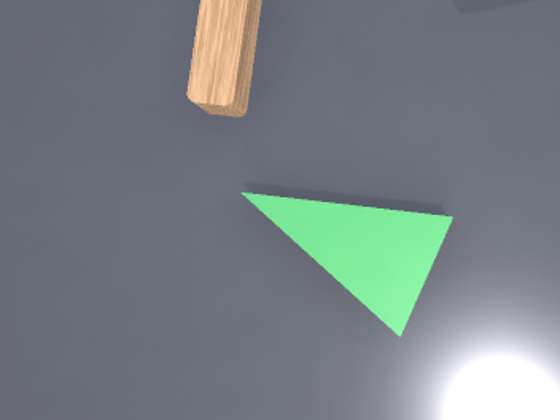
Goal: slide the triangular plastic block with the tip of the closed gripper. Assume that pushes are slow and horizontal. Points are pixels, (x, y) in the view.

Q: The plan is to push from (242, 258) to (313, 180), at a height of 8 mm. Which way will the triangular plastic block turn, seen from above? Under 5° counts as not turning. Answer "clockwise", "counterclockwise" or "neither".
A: clockwise
